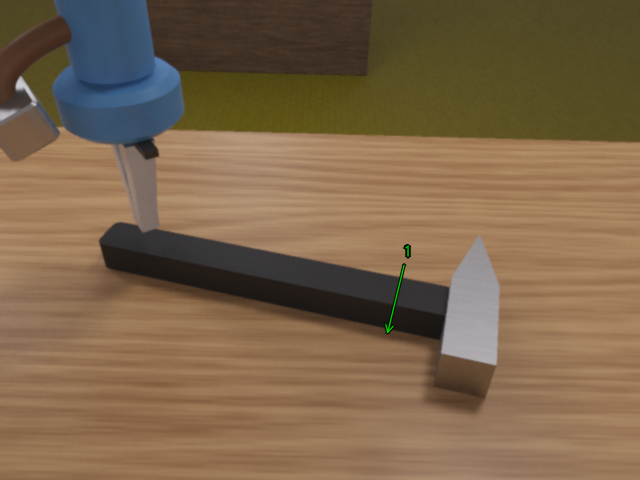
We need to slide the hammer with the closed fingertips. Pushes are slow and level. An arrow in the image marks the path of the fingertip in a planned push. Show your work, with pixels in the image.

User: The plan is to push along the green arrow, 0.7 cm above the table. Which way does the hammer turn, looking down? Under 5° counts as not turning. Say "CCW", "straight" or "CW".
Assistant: Center of mass: (443, 313)
Path: (404, 264) to (387, 332)
Looking along the push, its line passes 3.3 cm right of the center of mass.
Pushing on the right turns it counterclockwise.
Answer: CCW
